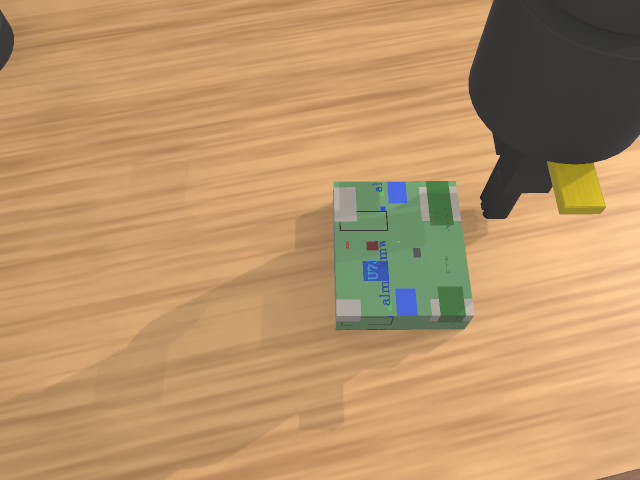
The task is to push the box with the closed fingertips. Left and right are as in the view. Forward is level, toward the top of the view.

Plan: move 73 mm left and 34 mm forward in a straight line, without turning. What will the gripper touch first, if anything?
The box
